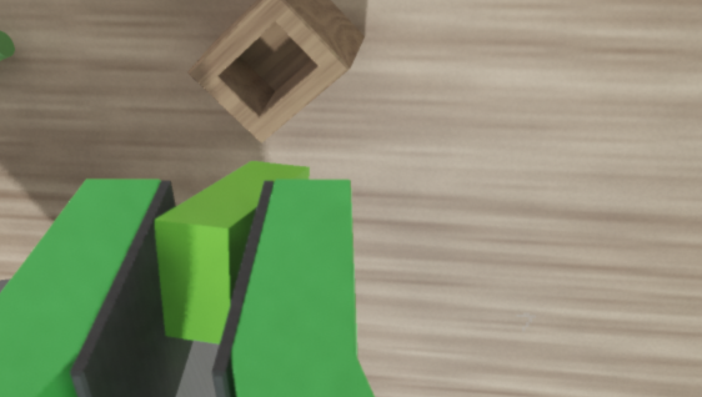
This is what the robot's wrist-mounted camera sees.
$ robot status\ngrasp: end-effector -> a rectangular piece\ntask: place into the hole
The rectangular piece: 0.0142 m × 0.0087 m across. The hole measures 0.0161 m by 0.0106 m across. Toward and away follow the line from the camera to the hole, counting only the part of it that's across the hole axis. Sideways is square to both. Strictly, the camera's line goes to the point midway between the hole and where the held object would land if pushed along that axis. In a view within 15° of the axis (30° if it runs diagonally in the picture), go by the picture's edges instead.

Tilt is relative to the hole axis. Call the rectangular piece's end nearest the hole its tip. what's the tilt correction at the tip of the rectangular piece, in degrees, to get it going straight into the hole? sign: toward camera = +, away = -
+10.9°
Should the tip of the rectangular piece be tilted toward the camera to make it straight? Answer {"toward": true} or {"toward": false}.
{"toward": true}
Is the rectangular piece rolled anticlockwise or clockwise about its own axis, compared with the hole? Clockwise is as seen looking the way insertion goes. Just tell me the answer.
anticlockwise
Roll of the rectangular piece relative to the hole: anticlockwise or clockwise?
anticlockwise
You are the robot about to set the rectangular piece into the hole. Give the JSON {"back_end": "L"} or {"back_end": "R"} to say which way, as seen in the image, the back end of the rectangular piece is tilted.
{"back_end": "L"}
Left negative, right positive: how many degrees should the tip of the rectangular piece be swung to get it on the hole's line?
-12.4°
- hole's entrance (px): (266, 71)
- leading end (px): (280, 211)
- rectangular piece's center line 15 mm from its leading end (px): (238, 246)
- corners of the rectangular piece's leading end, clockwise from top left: (251, 160), (309, 166), (308, 260), (253, 253)
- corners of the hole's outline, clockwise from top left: (216, 76), (275, 22), (318, 66), (259, 117)
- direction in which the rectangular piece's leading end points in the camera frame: [0.22, -0.31, 0.93]
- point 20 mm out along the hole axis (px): (233, 122)
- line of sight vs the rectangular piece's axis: 27.5°
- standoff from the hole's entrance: 37.2 mm
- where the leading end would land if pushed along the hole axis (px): (332, 99)
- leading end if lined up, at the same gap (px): (196, 177)
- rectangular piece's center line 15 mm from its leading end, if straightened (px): (250, 275)
